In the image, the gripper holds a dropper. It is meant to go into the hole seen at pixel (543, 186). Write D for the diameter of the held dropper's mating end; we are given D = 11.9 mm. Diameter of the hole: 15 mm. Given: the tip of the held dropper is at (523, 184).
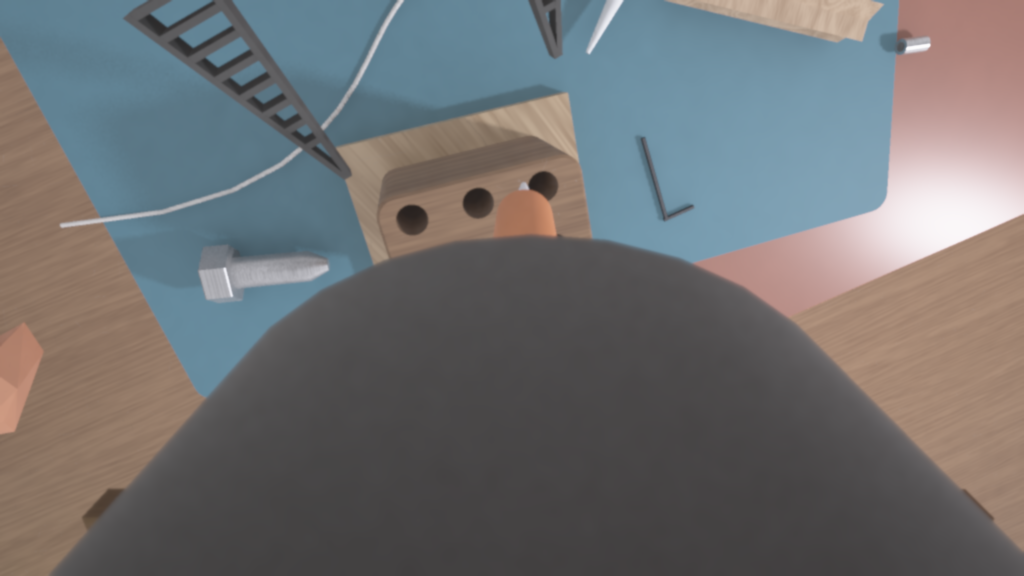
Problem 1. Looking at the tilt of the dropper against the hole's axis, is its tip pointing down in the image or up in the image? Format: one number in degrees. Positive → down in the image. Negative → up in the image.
-1
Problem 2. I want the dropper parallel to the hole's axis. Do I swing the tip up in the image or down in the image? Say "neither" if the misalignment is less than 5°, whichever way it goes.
neither
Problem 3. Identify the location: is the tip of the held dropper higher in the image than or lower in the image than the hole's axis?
higher
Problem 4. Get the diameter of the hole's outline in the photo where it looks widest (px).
32 px
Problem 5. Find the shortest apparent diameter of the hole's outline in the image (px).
30 px
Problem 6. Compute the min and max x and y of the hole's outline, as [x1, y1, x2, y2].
[527, 171, 558, 202]
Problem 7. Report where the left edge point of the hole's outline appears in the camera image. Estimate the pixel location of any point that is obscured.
(527, 187)
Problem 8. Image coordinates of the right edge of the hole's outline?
(558, 186)
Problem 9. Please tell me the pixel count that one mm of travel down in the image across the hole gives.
2.1
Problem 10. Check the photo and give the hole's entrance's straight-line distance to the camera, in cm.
26.8 cm
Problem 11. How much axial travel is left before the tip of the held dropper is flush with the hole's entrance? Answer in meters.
0.009 m
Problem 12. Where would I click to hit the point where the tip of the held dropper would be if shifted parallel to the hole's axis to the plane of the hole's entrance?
(520, 181)
